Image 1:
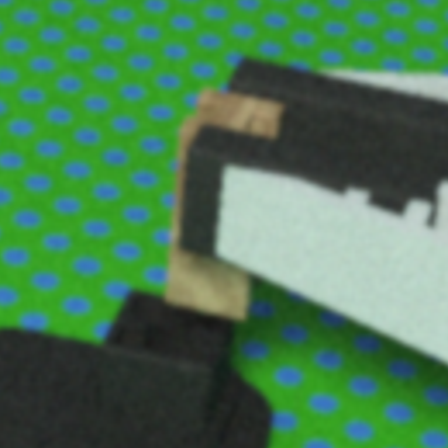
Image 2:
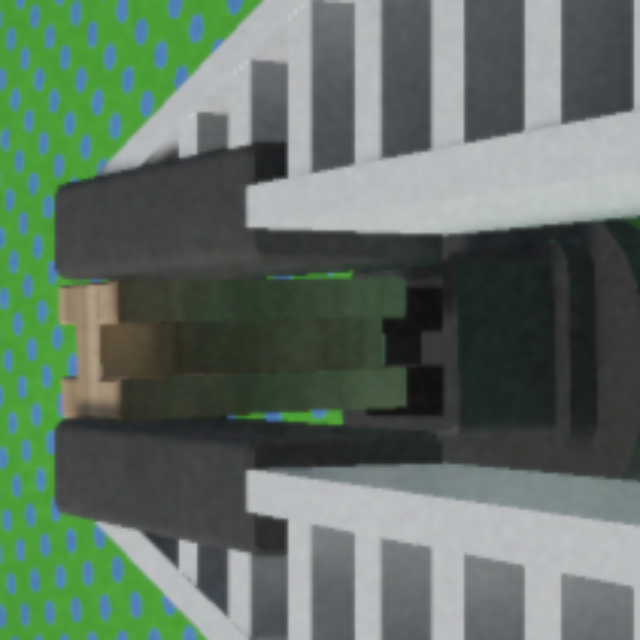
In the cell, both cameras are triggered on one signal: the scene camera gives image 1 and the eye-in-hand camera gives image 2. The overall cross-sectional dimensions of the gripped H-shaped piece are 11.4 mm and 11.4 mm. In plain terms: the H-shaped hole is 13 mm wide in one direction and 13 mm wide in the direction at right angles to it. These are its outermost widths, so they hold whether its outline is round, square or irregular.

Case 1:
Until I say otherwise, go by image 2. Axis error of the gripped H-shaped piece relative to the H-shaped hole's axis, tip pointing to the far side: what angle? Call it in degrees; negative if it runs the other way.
0
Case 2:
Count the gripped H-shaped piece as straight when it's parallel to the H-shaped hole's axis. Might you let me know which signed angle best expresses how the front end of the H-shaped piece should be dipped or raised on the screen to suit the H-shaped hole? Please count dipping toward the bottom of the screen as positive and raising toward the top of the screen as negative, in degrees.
+2°
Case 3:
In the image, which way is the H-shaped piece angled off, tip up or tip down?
Tip up
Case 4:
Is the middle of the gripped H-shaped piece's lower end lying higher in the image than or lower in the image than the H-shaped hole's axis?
Higher
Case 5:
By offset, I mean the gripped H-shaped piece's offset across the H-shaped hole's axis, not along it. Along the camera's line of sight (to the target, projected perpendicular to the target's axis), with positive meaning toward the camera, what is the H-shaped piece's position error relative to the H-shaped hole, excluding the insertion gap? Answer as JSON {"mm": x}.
{"mm": 6.0}
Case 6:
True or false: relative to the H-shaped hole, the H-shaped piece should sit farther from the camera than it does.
True
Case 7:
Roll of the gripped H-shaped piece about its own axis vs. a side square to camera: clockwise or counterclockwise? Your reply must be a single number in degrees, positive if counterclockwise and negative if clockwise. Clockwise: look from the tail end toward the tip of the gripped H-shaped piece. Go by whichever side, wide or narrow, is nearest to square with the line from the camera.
-1
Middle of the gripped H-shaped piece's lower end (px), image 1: (215, 289)
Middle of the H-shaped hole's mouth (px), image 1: (169, 327)
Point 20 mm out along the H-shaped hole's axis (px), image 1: (180, 208)
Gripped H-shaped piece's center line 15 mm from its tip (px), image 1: (224, 200)
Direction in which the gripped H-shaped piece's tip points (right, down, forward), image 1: [-0.11, 0.80, 0.59]
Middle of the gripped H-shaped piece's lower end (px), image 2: (370, 341)
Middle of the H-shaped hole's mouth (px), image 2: (402, 349)
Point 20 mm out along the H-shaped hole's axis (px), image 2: (220, 349)
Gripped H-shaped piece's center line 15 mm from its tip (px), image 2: (226, 346)
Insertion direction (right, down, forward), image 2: [0.91, 0.00, 0.42]
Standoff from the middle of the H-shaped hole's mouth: 7.7 mm
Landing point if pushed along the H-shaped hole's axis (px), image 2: (440, 342)
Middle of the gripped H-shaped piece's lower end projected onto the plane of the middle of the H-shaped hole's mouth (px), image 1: (211, 334)
